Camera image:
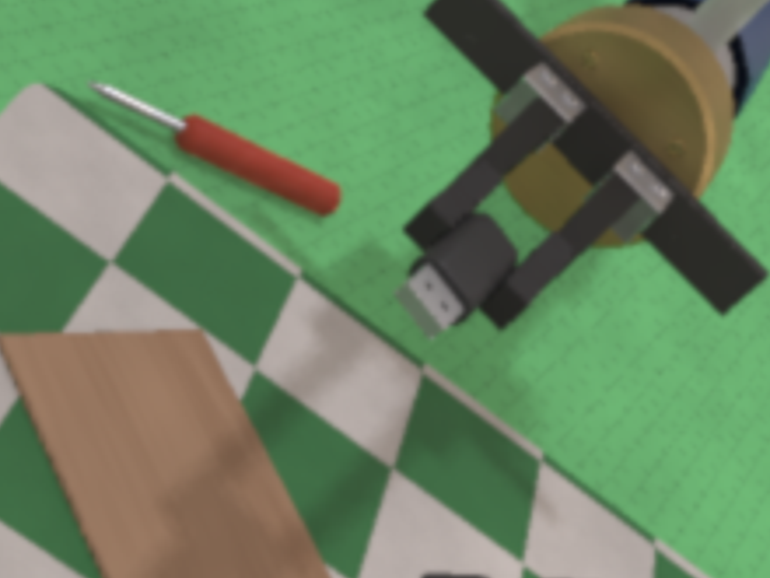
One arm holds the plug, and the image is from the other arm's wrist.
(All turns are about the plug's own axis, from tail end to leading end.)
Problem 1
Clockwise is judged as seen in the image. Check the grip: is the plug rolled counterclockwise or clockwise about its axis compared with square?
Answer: clockwise
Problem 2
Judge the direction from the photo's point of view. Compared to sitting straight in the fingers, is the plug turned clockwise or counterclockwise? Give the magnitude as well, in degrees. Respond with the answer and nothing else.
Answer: clockwise, 8°
